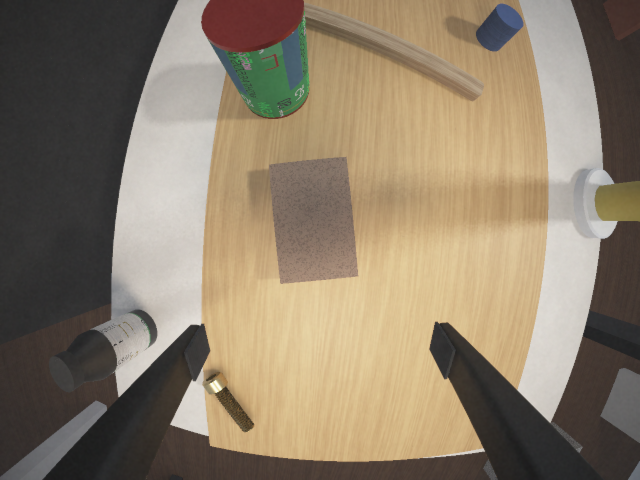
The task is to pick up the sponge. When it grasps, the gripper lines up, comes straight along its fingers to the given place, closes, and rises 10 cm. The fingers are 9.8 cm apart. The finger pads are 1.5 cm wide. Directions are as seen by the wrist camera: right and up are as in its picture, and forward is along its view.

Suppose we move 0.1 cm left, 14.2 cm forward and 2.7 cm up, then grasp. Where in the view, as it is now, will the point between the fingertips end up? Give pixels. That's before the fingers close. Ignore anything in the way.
(318, 257)

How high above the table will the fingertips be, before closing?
0.9 cm

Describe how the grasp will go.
It's held firmly, and lifts cleanly.

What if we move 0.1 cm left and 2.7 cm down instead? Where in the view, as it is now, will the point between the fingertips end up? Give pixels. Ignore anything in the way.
(318, 395)

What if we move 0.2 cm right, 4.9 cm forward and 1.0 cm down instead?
(322, 330)

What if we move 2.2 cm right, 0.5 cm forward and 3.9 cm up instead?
(370, 247)

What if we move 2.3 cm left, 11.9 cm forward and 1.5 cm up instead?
(291, 273)

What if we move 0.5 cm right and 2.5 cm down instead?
(331, 392)

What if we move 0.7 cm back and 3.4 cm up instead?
(319, 263)

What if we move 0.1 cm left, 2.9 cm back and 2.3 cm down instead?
(317, 425)

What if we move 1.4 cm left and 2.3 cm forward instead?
(292, 325)
